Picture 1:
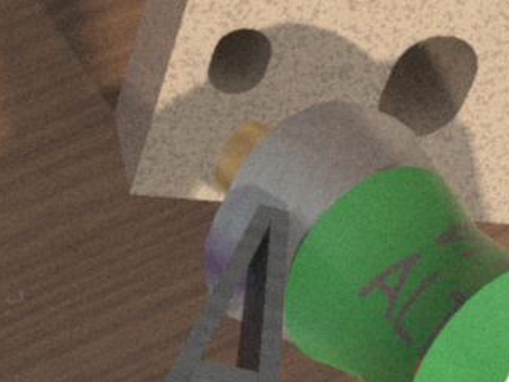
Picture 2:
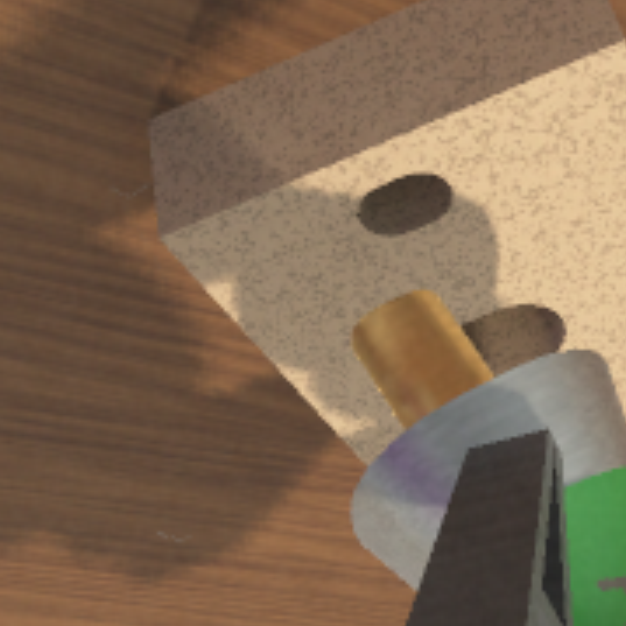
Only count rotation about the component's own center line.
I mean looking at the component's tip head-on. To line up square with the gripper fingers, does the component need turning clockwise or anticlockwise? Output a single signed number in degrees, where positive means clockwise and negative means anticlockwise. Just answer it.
+11
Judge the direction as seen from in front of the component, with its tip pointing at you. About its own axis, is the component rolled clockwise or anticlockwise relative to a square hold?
Anticlockwise
